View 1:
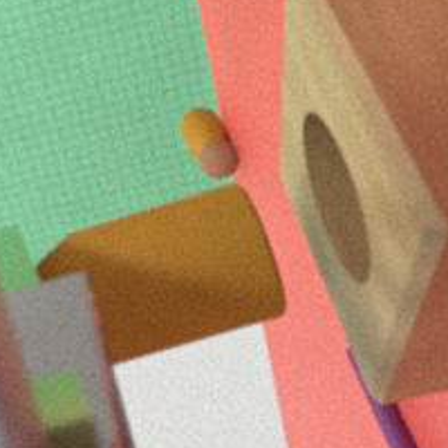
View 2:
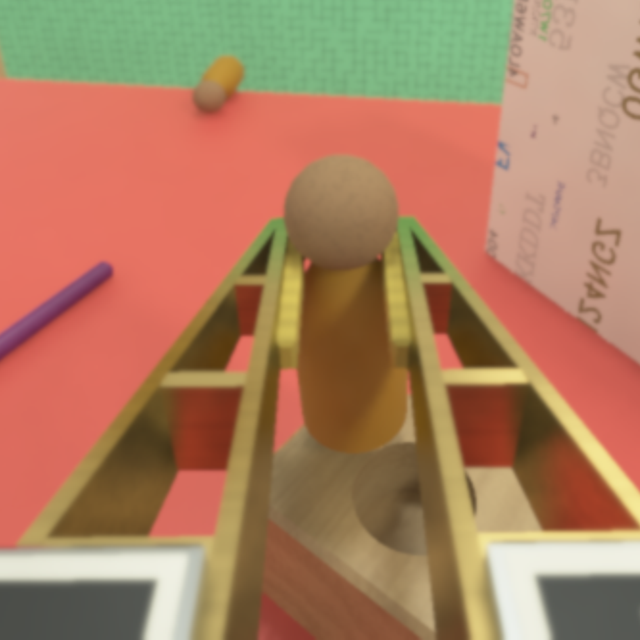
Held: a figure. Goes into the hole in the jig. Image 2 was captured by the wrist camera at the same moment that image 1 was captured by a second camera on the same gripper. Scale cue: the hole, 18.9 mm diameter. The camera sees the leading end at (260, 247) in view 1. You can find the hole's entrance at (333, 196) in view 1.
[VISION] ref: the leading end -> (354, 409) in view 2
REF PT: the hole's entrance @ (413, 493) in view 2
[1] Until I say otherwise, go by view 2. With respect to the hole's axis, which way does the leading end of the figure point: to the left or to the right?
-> right
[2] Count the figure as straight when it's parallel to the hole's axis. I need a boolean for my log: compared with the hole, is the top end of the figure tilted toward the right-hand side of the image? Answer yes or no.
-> no
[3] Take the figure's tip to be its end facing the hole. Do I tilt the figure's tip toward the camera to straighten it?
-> Yes.
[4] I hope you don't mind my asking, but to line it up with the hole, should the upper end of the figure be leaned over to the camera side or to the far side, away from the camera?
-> Far side
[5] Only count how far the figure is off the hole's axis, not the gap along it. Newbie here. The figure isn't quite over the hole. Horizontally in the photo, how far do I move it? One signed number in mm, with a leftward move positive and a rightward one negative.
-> -9.6 mm
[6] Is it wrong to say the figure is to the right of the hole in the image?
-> Yes
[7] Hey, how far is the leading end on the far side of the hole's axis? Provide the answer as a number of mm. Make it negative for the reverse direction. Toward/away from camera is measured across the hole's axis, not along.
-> 9.2
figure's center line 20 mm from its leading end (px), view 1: (104, 294)
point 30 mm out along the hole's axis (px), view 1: (62, 262)
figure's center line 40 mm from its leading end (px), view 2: (340, 198)
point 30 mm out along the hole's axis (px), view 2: (423, 344)
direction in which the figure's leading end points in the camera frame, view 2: [0.06, 0.86, 0.50]
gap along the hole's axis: 7.1 mm
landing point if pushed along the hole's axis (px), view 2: (354, 440)
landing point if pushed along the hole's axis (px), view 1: (318, 233)
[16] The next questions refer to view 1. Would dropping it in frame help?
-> No
